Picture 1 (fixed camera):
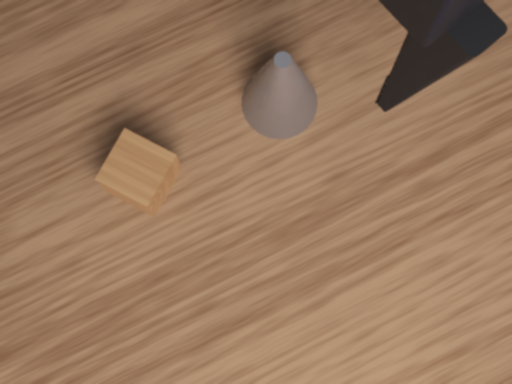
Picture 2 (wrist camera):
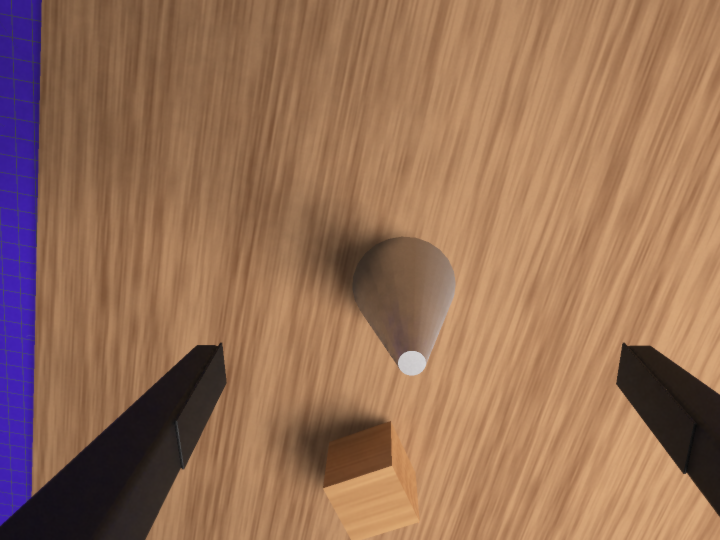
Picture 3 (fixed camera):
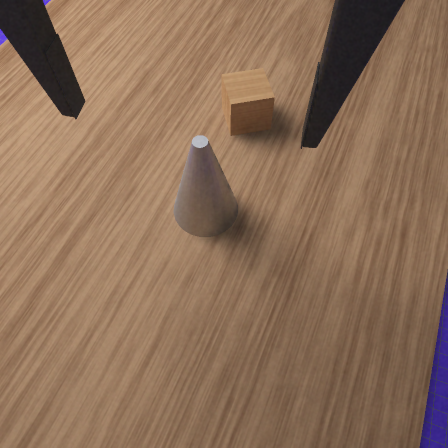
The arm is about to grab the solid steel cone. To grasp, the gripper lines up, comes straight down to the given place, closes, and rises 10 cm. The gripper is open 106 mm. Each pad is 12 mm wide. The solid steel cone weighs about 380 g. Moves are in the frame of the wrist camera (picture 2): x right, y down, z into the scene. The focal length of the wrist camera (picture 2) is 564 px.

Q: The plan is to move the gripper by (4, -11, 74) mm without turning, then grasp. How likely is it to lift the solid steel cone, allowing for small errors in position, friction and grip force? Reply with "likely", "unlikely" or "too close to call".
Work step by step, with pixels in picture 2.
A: Open fingertips: (278, 304) and (543, 303)
Their height above the table: 27 mm
Way in: clear.
The fingers overlap it by 43 mm from their tips.
Width at the pads: 31 mm
Once gripped, the pads press on it about 15° from head-on.
Weight: about 380 g
Center of mass: (405, 305), 3 mm horizontally from the middle of where it's gripped
The pads can hold that.
Answer: likely

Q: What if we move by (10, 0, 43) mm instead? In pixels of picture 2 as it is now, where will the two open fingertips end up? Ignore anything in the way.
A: (281, 342) and (590, 342)

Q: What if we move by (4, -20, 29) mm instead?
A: (259, 285) and (590, 284)

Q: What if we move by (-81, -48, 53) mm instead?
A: (37, 207) and (325, 205)

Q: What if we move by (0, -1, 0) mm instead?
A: (224, 358) and (618, 359)
